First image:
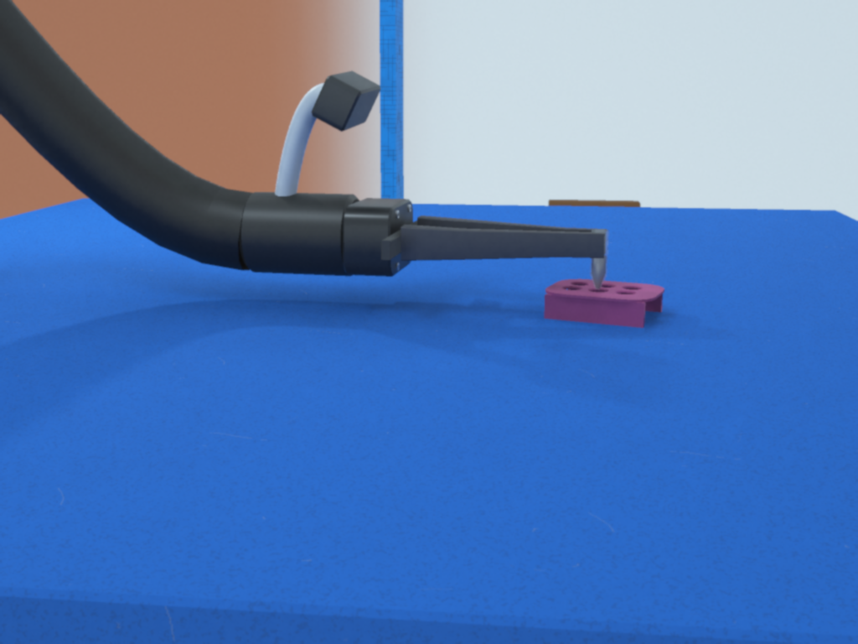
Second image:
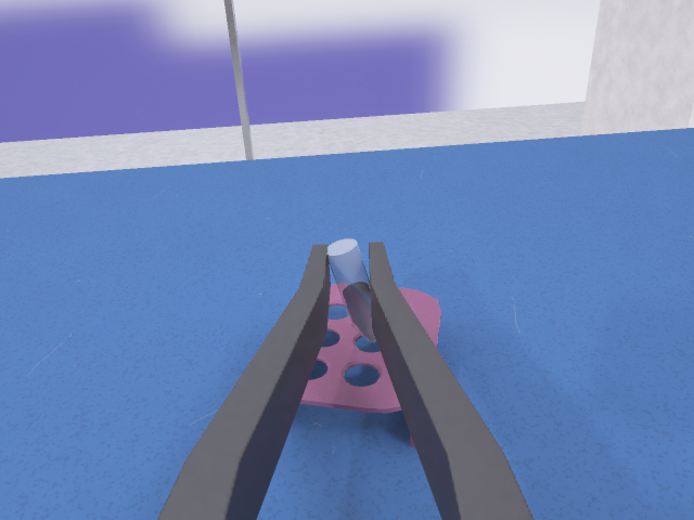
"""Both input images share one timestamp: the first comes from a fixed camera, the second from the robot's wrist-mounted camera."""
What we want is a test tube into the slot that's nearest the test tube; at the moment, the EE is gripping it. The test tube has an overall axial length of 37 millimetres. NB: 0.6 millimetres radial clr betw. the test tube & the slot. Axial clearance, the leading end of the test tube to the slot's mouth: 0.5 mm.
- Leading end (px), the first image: (597, 289)
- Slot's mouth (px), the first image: (598, 290)
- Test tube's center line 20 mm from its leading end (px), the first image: (599, 257)
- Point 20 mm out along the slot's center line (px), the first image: (599, 258)
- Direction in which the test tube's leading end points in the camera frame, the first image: [-0.05, 1.00, -0.02]
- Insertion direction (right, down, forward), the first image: [0.00, 0.98, 0.22]
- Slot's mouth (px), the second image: (371, 340)
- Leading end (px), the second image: (373, 340)
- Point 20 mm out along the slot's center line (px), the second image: (370, 290)
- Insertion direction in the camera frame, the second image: [0.06, 0.89, 0.45]
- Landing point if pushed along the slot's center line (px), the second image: (373, 341)
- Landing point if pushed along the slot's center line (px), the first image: (597, 290)
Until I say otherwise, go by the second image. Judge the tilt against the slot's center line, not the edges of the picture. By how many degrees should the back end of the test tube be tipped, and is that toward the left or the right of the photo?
14°, toward the right.
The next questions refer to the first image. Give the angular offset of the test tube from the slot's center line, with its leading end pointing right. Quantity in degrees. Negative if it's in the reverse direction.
0
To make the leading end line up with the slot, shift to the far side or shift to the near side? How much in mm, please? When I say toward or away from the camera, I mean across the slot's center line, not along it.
Far side, 0.4 mm
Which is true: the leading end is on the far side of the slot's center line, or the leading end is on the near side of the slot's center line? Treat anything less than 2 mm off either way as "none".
none
